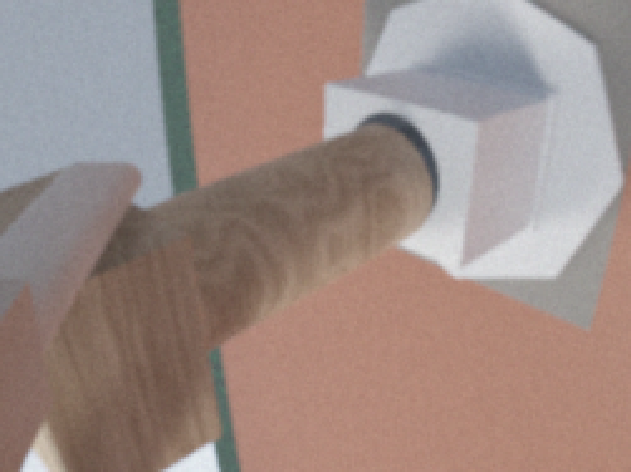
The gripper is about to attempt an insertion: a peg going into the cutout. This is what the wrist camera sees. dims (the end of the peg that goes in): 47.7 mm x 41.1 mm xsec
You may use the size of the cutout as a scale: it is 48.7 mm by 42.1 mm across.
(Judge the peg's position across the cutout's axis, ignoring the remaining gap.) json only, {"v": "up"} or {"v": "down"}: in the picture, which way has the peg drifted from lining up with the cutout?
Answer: {"v": "down"}

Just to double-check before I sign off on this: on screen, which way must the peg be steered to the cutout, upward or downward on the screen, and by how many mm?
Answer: Upward, 2.5 mm

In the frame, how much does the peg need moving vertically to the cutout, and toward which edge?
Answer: 2.5 mm, toward the top edge

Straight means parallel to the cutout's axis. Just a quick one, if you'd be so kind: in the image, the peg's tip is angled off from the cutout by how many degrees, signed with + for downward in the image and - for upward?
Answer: -3°

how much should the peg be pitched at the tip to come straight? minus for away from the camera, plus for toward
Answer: -2°

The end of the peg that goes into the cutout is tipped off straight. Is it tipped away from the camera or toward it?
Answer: toward
